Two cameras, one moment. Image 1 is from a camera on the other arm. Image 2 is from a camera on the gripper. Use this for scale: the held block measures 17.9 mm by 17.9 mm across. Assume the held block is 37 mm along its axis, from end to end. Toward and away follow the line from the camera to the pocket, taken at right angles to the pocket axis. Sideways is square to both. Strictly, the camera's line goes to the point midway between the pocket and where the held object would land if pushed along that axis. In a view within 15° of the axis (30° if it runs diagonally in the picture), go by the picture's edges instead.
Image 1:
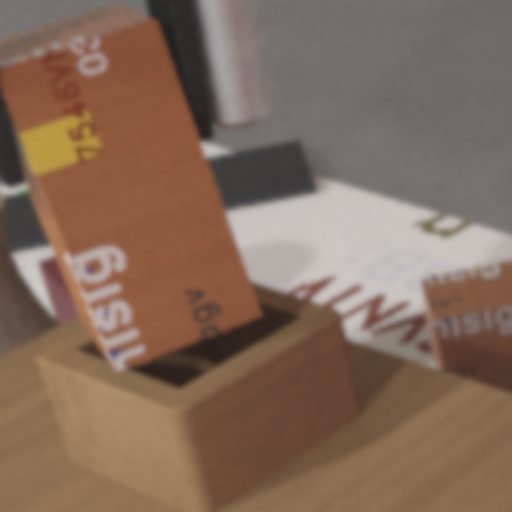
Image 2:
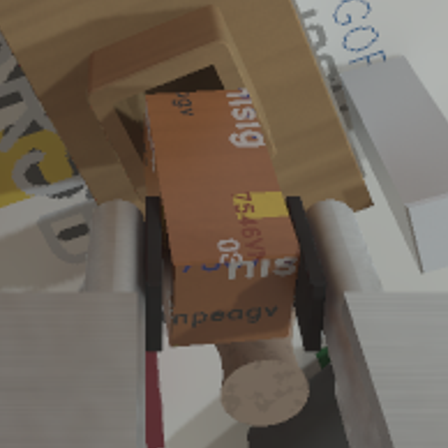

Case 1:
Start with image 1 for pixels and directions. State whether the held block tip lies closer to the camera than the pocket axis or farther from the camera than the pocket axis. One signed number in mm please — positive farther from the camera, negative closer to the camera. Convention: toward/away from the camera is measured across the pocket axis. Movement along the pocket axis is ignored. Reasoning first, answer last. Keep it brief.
Image 1: tip at x=173, y=325, pocket at x=190, y=333
Image 2: tip at x=194, y=130, pocket at x=183, y=127
Let g be the gap along the axis, d the offset away from image 1's camera, and s the offset to the right in image 1
s ≈ -1.7 mm
In image 1 it looks 1.3 mm out along the axis: 0.89 g + 0.45 d = 1.3
In image 2 it looks 0.8 mm out along the axis: 0.55 g + 0.8 d - 0.25 s = 0.8
Solving: g = 1.9 mm, d = -0.8 mm
So: -0.8

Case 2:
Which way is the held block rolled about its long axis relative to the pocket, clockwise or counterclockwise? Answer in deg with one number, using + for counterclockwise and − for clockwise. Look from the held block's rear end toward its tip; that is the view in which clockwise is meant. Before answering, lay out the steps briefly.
Across its tip, its midline runs from x=102, y=353 to x=242, y=298
Matched to the pocket, that would run from x=114, y=359 to x=229, y=293
So it's rolled about 24° clockwise
So: -24

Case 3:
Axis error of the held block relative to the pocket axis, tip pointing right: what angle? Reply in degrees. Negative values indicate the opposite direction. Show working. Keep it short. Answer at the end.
Tip at x=173, y=325
30 mm back along its center line: x=82, y=90
If it were straight, that would be at x=109, y=92
The difference has a component of 25.9 px left
At about 9.24 px/mm, that's 25.9 / 9.24 = 2.8 mm
Its rear end leans asin(2.8 / 30) = 5° that way, so its tip points right
So: 5

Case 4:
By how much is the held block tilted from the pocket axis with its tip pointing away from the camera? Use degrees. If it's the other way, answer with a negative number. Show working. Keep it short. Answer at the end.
If it were straight, the held block would be seen about 64° from end-on
It's seen about 71° from end-on
Its rear end leans 71 - 64 = 7° farther from the camera, so its tip points closer to the camera
So: -7
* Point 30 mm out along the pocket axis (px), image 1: x=128, y=103
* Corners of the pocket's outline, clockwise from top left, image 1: x=75, y=349, x=199, y=282, x=303, y=316, x=179, y=389
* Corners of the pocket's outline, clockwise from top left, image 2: x=111, y=104, x=213, y=64, x=252, y=149, x=154, y=186
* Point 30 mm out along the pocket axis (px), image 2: x=198, y=239
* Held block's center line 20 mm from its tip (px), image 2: x=213, y=214
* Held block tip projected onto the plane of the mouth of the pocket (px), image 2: x=193, y=123
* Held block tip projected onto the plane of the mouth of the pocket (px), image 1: x=177, y=339
